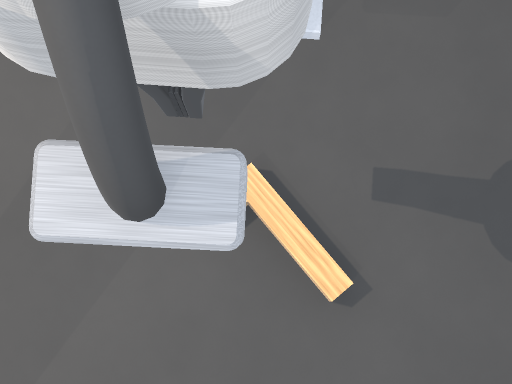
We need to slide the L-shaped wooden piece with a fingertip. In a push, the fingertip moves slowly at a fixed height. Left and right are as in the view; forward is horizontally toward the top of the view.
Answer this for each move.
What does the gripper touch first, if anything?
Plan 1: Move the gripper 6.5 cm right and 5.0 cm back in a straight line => Nothing
